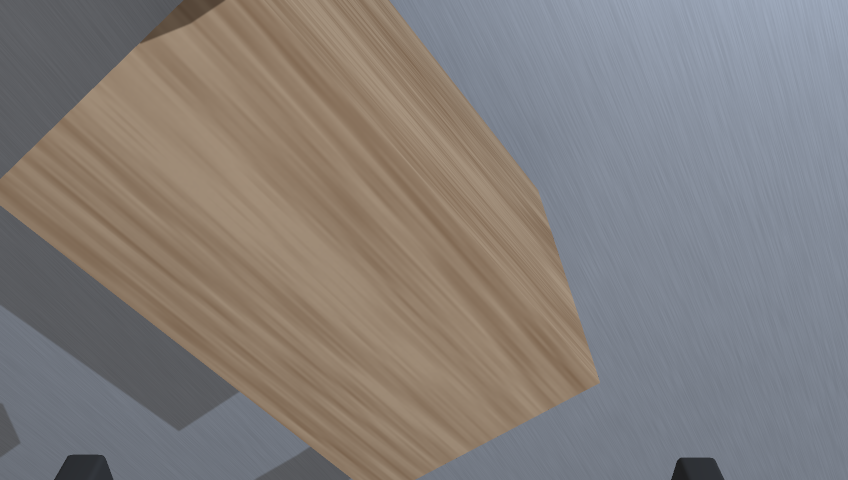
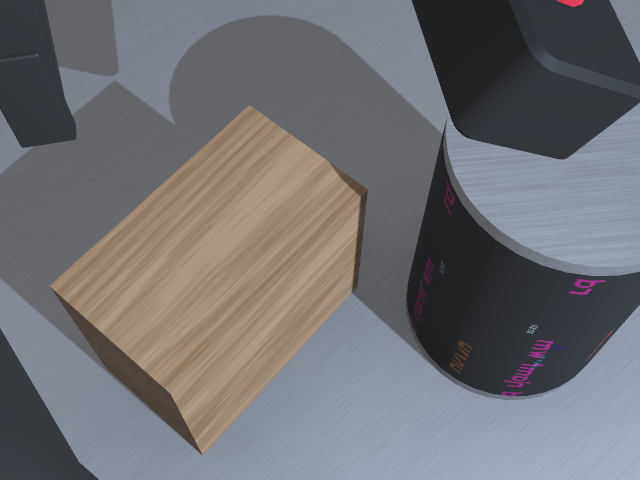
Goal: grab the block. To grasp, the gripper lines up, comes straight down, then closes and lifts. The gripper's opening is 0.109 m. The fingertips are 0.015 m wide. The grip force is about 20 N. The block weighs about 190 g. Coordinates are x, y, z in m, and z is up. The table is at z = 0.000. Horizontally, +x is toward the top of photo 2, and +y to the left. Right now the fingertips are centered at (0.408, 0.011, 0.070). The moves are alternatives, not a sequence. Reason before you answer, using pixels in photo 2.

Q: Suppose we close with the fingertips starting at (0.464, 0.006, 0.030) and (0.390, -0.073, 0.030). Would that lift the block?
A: Open fingertips: (123, 200) and (344, 397)
Their height above the table: 0.030 m
Way in: clear.
The fingers overlap it by 0.042 m from their tips.
Width at the pads: 0.050 m
Once gripped, the pads press on it head-on.
Weight: about 190 g
Center of mass: (225, 286), 0.001 m horizontally from the middle of where it's gripped
The pads can hold that.
Answer: Yes.

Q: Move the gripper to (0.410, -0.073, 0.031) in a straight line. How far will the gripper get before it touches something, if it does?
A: Path of the gripper's tip: (56, 296) to (342, 339)
Height above the table: 0.070 m to 0.031 m
After 0.050 m, a finger hits the block at (221, 130).
Answer: About 0.050 m
